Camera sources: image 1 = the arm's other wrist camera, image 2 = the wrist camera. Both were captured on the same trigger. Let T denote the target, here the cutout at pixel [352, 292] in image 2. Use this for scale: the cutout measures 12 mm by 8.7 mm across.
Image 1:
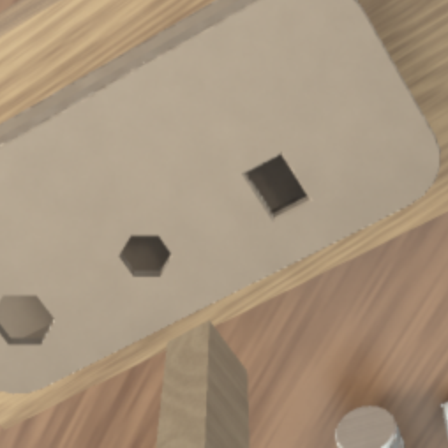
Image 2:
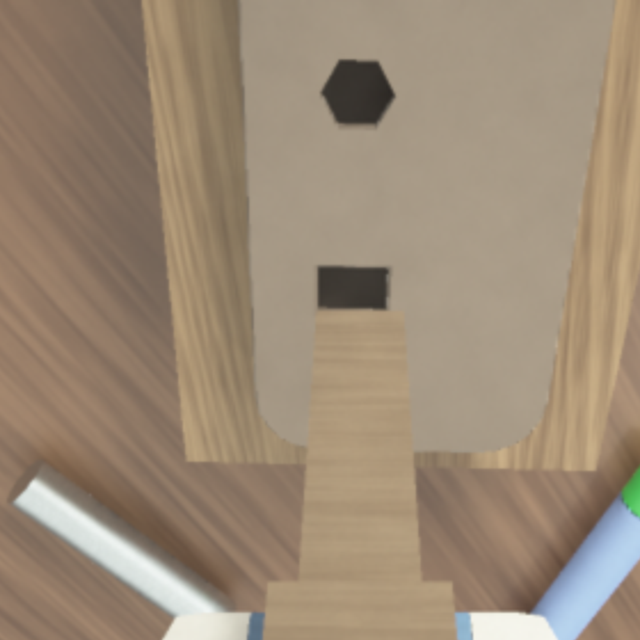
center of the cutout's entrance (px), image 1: (277, 187)
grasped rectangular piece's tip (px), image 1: (207, 355)
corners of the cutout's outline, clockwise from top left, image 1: (244, 174), (281, 155), (310, 200), (273, 219)
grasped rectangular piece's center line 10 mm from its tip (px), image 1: (205, 401)
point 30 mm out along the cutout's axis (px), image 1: (287, 271)
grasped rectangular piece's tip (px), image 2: (360, 337)
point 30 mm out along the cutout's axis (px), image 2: (351, 385)
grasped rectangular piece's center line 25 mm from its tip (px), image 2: (360, 447)
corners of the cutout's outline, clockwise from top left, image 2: (317, 267), (388, 269), (386, 315), (317, 314)
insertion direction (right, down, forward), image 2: [0.00, -0.65, 0.76]
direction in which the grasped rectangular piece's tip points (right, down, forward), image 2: [0.00, -0.65, 0.76]
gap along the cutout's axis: 43 mm
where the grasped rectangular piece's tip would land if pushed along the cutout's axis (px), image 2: (360, 205)
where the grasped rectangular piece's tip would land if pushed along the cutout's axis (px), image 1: (212, 217)
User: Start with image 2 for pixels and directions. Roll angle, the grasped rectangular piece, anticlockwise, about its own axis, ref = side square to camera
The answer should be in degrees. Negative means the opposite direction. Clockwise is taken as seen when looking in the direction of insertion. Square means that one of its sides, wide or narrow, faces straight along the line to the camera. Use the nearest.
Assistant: 0
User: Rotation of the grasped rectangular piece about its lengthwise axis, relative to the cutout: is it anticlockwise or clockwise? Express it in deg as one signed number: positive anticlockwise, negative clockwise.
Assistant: 2
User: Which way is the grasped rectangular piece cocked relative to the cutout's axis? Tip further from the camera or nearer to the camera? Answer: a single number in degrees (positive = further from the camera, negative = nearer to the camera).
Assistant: 0
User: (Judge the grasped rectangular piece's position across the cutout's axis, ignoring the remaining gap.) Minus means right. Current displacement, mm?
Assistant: -1 mm
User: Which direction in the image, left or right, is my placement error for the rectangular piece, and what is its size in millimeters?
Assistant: Right, 1 mm
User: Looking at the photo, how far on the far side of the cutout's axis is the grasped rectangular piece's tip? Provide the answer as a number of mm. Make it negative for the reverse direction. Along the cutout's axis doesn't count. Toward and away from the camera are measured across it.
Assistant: -15
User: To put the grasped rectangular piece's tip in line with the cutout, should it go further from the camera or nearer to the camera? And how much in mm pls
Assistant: 15 mm further
